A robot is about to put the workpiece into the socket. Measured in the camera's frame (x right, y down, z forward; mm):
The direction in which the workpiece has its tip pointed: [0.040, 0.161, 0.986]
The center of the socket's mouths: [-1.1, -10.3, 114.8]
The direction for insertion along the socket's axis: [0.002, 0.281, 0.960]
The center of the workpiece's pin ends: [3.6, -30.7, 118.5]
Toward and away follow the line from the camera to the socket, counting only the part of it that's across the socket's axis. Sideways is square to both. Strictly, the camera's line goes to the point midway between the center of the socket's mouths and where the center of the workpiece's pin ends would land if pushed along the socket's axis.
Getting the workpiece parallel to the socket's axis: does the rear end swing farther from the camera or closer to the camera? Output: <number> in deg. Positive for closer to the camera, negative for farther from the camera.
-7

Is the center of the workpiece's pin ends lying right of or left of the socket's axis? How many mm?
right, 4 mm

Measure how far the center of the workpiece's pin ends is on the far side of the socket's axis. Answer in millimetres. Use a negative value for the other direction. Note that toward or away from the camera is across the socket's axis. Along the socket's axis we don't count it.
+21

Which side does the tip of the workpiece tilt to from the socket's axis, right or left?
right
